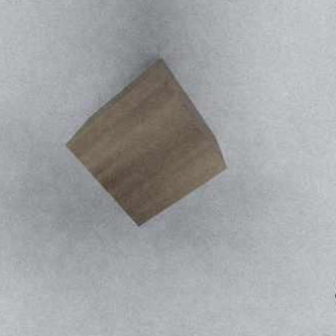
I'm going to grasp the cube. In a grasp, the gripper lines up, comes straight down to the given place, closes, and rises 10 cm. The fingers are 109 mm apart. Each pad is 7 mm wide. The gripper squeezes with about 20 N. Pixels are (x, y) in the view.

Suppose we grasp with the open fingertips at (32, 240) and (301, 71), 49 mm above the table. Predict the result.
The fingers miss it, and close on air.
